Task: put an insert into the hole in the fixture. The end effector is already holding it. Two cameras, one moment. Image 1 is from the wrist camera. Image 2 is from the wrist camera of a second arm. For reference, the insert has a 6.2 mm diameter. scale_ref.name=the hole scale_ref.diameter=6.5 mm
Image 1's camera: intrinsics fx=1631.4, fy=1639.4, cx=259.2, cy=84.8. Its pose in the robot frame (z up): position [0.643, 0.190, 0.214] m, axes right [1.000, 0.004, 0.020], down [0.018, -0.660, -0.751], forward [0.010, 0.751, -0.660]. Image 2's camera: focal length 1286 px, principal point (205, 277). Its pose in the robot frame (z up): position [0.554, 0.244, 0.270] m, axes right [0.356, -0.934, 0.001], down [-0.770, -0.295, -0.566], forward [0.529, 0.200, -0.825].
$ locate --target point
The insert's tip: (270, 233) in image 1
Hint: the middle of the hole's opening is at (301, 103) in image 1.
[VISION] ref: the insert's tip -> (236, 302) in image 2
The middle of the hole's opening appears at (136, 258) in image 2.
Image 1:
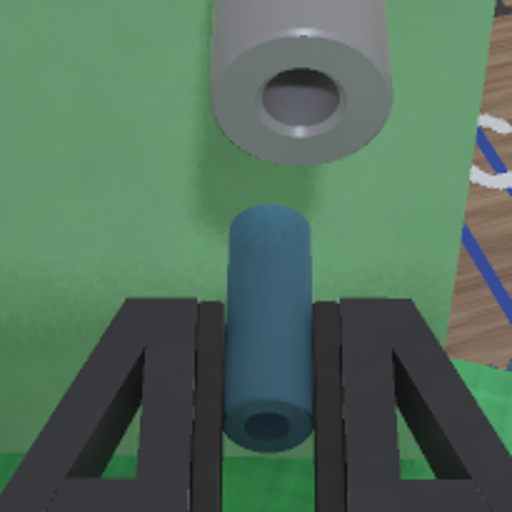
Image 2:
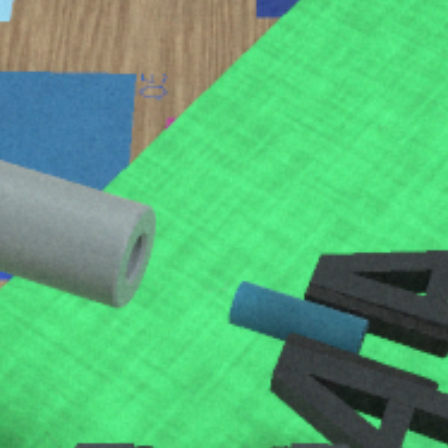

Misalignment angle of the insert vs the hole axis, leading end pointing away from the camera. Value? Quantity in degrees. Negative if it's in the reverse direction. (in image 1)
0
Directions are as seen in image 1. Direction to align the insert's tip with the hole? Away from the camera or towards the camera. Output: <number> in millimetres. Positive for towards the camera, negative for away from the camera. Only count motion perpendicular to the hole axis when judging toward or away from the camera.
-1
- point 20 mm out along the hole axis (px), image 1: (305, 286)
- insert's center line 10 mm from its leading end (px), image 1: (268, 336)
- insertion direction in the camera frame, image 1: [0.00, -0.66, 0.75]
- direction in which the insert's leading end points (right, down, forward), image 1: [0.01, -0.66, 0.75]
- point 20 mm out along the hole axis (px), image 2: (272, 300)
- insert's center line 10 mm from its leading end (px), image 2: (306, 324)
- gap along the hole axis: 16 mm
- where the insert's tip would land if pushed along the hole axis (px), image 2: (129, 268)
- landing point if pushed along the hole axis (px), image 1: (270, 92)
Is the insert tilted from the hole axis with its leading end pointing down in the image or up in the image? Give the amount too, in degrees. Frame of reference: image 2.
0 degrees
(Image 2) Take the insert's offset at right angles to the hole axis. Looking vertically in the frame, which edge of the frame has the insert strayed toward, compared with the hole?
The bottom edge
